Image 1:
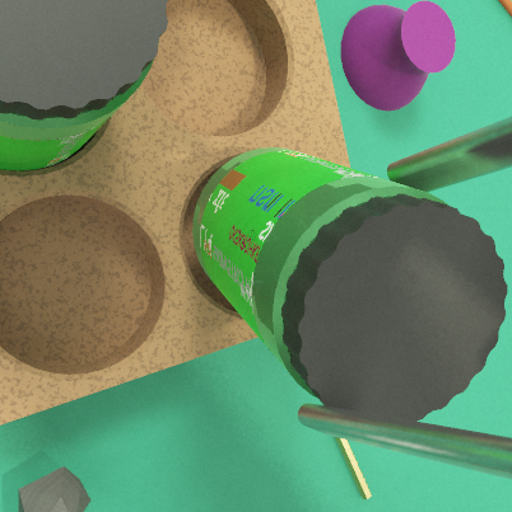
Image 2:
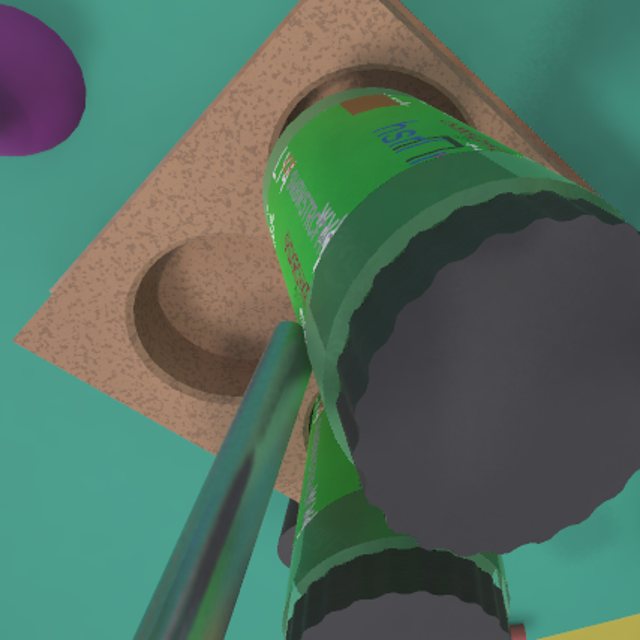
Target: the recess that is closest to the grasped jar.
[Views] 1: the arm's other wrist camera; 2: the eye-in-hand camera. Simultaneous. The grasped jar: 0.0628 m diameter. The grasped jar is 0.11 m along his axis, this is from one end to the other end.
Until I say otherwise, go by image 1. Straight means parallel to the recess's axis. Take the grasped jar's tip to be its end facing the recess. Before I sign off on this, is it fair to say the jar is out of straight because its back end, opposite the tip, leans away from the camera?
No

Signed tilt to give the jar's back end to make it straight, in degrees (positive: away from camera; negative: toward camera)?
+7°

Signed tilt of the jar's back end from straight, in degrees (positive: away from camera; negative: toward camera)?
-7°

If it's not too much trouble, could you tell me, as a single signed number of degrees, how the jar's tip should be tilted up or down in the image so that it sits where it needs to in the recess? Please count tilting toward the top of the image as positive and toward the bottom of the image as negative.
-14°

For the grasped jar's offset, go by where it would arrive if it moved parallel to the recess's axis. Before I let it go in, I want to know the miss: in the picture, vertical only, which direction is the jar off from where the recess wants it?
Up
